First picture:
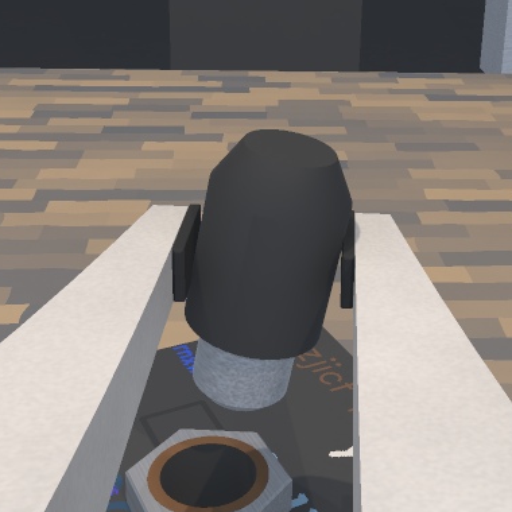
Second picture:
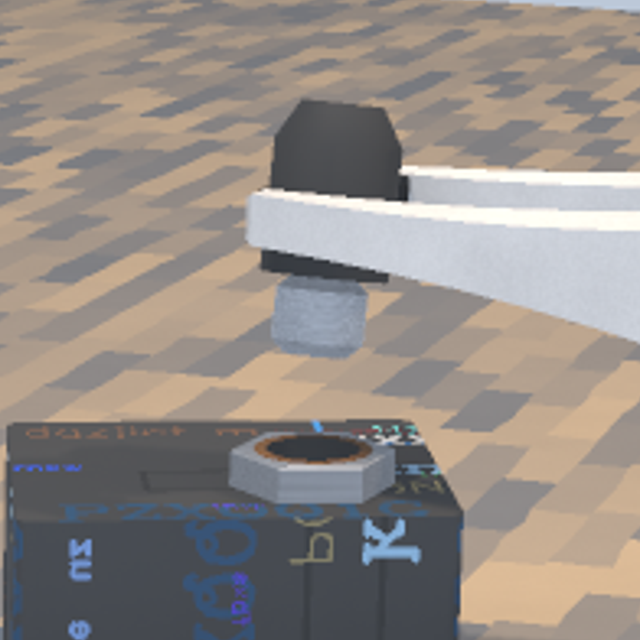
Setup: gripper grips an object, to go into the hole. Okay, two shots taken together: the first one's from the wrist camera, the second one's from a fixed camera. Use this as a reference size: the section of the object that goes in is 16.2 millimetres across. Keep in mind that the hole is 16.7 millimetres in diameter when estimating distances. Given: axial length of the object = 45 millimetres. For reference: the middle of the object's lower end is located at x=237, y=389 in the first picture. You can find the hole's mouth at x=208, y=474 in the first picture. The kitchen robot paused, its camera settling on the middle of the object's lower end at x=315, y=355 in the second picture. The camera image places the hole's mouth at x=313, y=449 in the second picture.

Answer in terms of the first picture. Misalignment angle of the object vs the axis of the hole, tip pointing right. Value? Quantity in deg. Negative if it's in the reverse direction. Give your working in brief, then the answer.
Tip at x=237, y=389
30 mm back along its center line: x=272, y=232
If it were straight, that would be at x=237, y=228
The difference has a component of 34.0 px right
At about 6.33 px/mm, that's 34.0 / 6.33 = 5.4 mm
Its back end leans asin(5.4 / 30) = 10° that way, so its tip points left
Final answer: -10

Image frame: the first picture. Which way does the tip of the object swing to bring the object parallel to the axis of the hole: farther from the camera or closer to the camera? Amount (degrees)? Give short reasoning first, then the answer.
If it were straight, the object would be seen about 56° from end-on
It's seen about 55° from end-on
Its back end leans 56 - 55 = 1° closer to the camera, so its tip points farther from the camera
Final answer: 1° closer

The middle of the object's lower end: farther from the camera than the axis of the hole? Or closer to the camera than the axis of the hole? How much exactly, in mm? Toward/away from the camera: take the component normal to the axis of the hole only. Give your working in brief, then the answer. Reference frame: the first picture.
The first picture: tip at x=237, y=389, hole at x=208, y=474
The second picture: tip at x=315, y=355, hole at x=313, y=449
Let g be the gap along the axis, d the offset away from the first picture's camera, and s the offset to the right in the first picture
s ≈ 5.0 mm
In the first picture it looks 13.2 mm out along the axis: 0.78 g + 0.63 d - 0.01 s = 13.2
In the second picture it looks -0.2 mm across the axis (right is positive): -0.96 d + 0.27 s = -0.2
Solving: g = 15.7 mm, d = 1.6 mm
Final answer: 1.6 mm farther
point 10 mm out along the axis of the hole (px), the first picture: x=208, y=425
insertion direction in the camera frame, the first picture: [-0.03, 0.94, 0.33]
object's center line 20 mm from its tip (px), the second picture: x=327, y=242
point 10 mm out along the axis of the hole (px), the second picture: x=315, y=393
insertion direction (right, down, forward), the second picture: [-0.05, 0.99, 0.15]
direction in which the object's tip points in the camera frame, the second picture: [-0.11, 0.99, -0.02]
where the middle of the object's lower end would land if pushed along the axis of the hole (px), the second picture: x=312, y=441
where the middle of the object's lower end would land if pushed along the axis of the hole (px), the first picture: x=237, y=466
